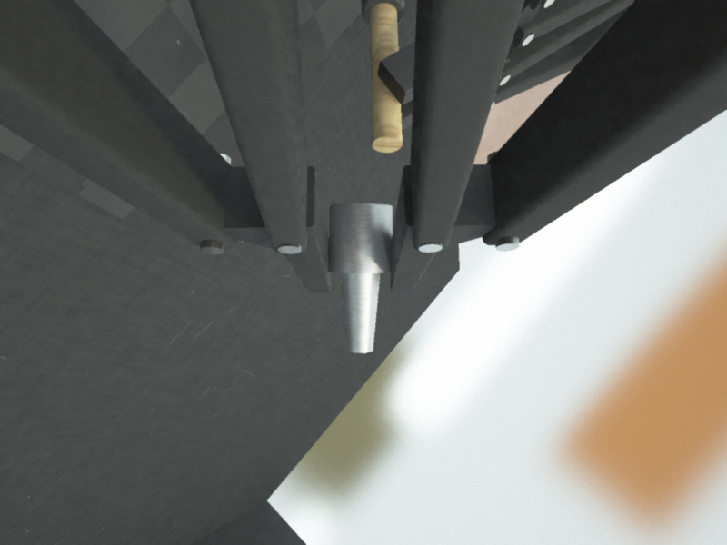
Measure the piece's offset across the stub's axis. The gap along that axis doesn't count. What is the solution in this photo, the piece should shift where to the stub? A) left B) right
B
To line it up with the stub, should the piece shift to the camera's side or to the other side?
the other side
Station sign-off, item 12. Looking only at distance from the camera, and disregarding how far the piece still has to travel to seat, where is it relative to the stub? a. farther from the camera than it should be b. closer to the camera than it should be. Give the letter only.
b
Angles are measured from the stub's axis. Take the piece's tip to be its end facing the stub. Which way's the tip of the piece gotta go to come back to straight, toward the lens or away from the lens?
Away
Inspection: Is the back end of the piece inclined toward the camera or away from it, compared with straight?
The back end is inclined 20.9° away from the camera.
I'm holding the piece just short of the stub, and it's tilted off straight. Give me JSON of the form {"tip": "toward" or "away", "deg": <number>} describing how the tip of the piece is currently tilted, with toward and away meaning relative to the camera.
{"tip": "toward", "deg": 20.9}
